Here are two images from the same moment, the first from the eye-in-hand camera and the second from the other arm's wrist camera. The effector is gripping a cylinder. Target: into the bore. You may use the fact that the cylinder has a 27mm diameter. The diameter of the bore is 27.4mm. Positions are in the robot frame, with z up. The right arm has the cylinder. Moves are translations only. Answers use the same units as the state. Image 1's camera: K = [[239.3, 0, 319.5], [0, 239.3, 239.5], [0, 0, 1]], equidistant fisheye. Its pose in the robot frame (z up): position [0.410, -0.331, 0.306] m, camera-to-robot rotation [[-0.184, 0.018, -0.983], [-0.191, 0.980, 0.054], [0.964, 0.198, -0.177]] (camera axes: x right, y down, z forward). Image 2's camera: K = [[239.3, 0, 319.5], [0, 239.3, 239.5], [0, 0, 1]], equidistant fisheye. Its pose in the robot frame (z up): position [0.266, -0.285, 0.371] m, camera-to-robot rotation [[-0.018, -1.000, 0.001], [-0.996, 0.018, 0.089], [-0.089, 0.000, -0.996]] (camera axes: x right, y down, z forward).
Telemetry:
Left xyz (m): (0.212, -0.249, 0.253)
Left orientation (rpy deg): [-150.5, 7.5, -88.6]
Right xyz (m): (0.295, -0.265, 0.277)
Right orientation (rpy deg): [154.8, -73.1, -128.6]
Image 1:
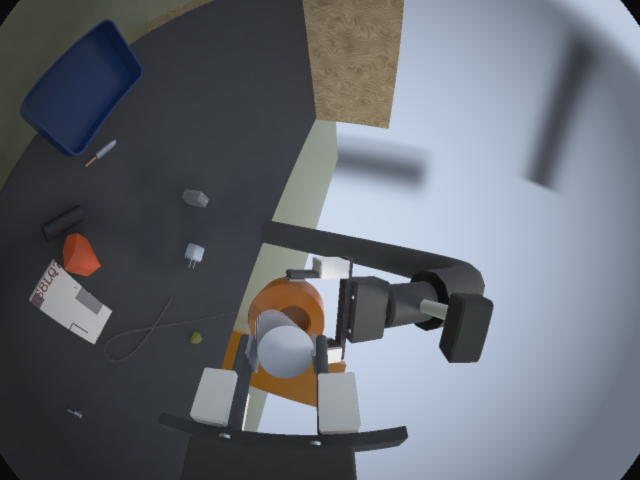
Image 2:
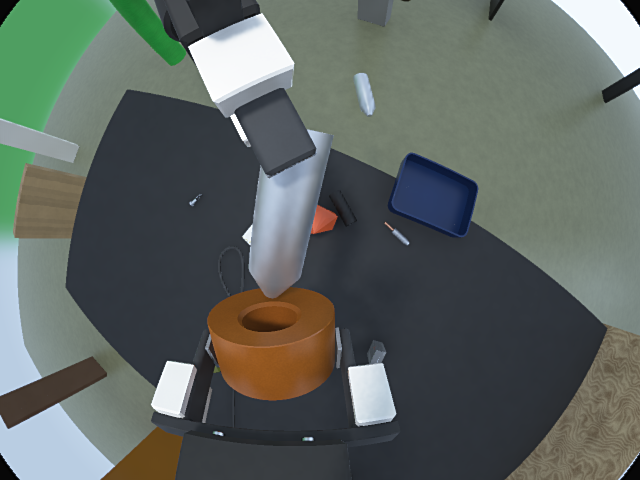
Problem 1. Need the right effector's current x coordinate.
0.295 m

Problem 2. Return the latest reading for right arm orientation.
[154.8, -73.1, -128.6]
